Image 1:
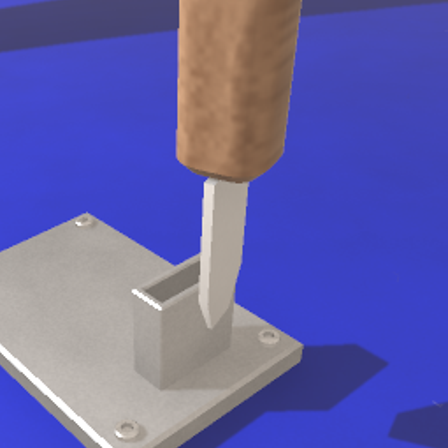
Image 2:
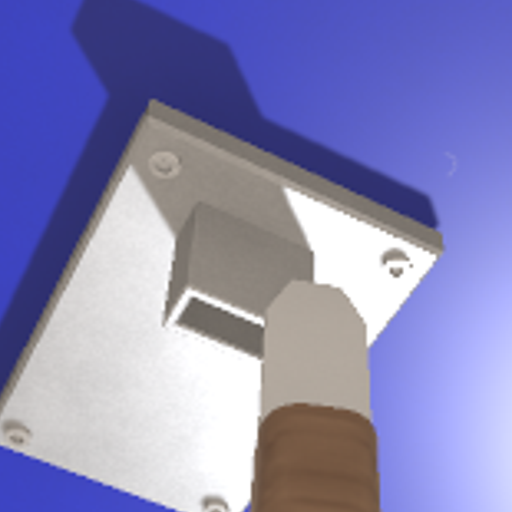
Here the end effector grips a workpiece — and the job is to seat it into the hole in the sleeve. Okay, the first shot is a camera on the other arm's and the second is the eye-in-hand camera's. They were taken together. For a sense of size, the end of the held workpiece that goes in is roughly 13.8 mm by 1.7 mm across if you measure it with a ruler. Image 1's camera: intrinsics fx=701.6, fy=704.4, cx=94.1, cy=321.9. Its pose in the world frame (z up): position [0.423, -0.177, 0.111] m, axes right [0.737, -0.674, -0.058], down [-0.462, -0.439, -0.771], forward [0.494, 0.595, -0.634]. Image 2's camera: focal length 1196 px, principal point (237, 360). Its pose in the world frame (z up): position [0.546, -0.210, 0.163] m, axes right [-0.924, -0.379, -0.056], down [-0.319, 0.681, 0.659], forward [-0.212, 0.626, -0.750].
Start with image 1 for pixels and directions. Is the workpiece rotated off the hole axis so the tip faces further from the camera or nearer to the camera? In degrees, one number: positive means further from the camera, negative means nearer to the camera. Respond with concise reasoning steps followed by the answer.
If it were straight, the workpiece would be seen about 51° from end-on
It's seen about 51° from end-on
Its rear end leans 51 - 51 = 0°
Answer: 0

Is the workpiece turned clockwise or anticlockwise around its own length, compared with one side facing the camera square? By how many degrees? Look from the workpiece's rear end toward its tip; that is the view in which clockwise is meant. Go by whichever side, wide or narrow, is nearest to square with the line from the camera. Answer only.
23° clockwise

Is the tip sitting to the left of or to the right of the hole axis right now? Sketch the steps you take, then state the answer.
Tip at (218, 317), hole at (185, 277)
Gap along the axis ≈ 1.0 mm
Pushed straight in, it lands at (217, 321)
Its miss has a component of 34.6 px to the right
Scale that way ≈ 5.3 px/mm
Offset = 34.6 / 5.3 = 6.5 mm
Answer: right

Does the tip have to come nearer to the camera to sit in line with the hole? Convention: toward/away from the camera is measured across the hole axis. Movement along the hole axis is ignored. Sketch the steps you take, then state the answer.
Image 1: tip at (218, 317), hole at (185, 277)
Image 2: tip at (316, 285), hole at (238, 333)
Let g be the gap along the axis, d the offset away from image 1's camera, and s the offset to the right in image 1
s ≈ 6.5 mm
In image 1 it looks -7.2 mm out along the axis: 0.81 g + 0.59 d - 0.02 s = -7.2
In image 2 it looks 10.3 mm across the axis (right is positive): -0.94 d - 0.35 s = 10.3
Solving: g = 1.0 mm, d = -13.4 mm
Answer: no

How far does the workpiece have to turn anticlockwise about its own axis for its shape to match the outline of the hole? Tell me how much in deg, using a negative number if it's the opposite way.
-19

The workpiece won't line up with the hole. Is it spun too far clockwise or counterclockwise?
It's spun 19° too far counterclockwise.

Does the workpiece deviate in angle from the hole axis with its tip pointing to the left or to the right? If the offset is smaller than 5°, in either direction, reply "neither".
neither
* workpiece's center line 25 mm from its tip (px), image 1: (226, 195)
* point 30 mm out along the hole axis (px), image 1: (189, 134)
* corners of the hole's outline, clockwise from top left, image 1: (143, 289), (206, 254), (225, 265), (162, 301)
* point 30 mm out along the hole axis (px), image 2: (225, 483)
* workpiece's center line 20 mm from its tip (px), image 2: (315, 380)
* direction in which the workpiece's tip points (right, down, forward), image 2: [0.06, -0.66, 0.75]
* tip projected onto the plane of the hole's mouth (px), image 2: (316, 280)

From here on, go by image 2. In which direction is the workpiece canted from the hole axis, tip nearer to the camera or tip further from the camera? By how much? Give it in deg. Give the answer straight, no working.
0°

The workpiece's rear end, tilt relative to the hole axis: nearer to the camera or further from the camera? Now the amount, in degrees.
0°

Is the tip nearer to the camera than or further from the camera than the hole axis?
nearer

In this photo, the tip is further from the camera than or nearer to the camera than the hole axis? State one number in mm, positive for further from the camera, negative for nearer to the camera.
-10.4
